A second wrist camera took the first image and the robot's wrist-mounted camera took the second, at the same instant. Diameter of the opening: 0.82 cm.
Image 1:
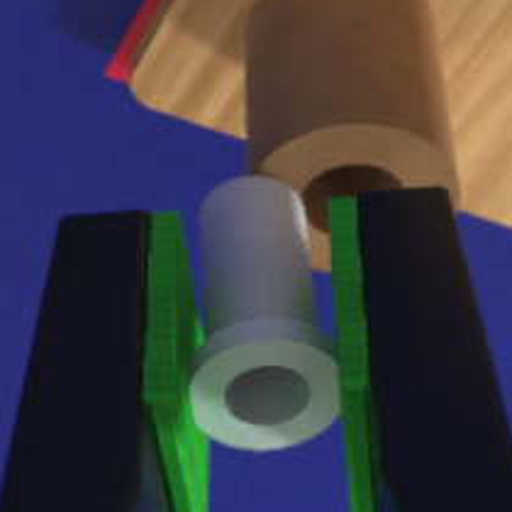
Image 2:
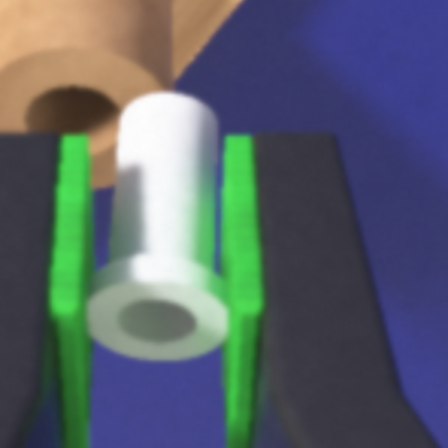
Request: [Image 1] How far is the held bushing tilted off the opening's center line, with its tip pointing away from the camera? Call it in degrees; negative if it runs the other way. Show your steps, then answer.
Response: Tip at (251, 216)
10 mm back along its center line: (259, 308)
If it were straight, that would be at (253, 318)
The difference has a component of 8.8 px nearer to the camera
At about 9.06 px/mm, that's 8.8 / 9.06 = 1.0 mm
Its tail end leans asin(1.0 / 10) = 6° that way, so its tip points further from the camera
Final answer: 6

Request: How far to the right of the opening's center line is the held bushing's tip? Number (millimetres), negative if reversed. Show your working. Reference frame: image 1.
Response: Tip at (251, 216), opening at (353, 202)
Gap along the axis ≈ 0.6 mm
Pushed straight in, it lands at (251, 210)
Its miss has a component of 102.7 px to the left
Scale that way ≈ 13.15 px/mm
Offset = 102.7 / 13.15 = 7.8 mm
Final answer: -7.8

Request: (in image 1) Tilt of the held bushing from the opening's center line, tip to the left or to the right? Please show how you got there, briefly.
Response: Tip at (251, 216)
10 mm back along its center line: (259, 308)
If it were straight, that would be at (253, 318)
The difference has a component of 7.5 px to the right
At about 14.08 px/mm, that's 7.5 / 14.08 = 0.5 mm
Its tail end leans asin(0.5 / 10) = 3° that way, so its tip points to the left
Final answer: left
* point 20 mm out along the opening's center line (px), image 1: (370, 417)
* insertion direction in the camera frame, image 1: [-0.06, -0.69, 0.72]
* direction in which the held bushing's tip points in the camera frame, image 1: [-0.12, -0.61, 0.78]
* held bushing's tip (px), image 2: (169, 126)
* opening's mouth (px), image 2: (74, 121)
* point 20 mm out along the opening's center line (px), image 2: (61, 320)
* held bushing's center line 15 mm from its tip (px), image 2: (159, 282)
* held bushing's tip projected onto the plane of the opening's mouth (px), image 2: (169, 121)
